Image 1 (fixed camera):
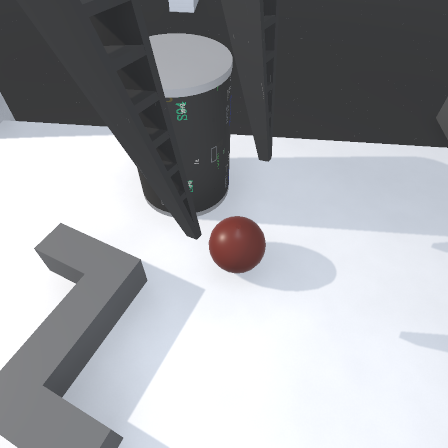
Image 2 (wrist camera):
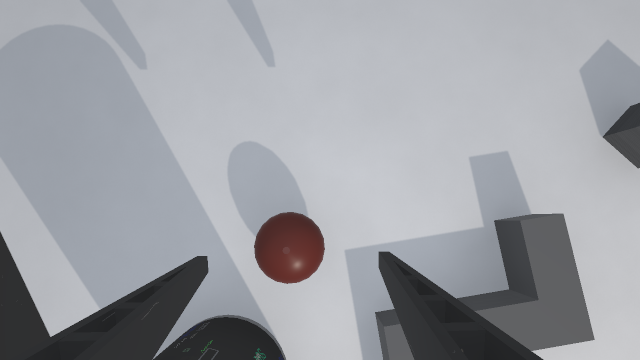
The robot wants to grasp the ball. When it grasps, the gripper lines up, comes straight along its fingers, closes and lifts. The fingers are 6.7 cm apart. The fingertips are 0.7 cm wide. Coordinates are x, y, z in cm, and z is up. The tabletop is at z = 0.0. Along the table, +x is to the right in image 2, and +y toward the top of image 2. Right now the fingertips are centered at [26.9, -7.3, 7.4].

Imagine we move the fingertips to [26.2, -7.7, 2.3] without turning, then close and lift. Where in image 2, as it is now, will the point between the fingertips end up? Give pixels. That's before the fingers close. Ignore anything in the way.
[288, 257]

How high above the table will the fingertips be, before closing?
2.3 cm

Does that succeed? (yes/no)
yes
